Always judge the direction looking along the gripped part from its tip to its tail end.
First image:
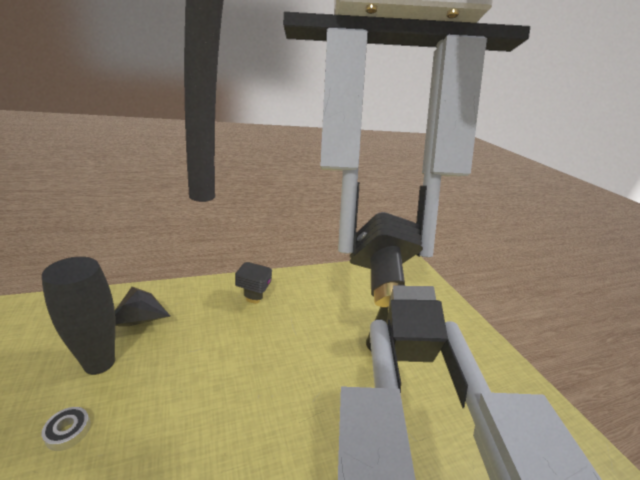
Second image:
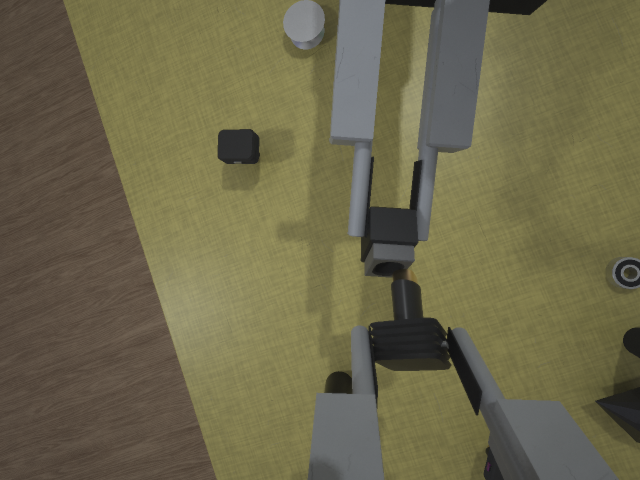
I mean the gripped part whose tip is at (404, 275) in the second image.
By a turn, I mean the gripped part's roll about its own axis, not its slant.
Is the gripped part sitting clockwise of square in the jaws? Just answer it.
Yes
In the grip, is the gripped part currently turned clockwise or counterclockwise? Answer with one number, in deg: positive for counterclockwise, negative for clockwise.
-24
